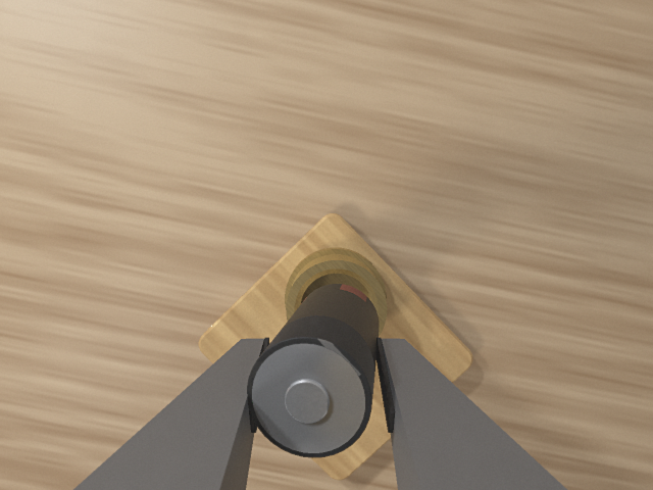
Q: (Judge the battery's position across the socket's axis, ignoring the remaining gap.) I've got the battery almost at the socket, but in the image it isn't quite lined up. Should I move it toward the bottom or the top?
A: bottom
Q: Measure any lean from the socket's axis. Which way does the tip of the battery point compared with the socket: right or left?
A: Right
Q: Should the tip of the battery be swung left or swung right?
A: It should be swung left.
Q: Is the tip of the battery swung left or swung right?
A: It's swung right.
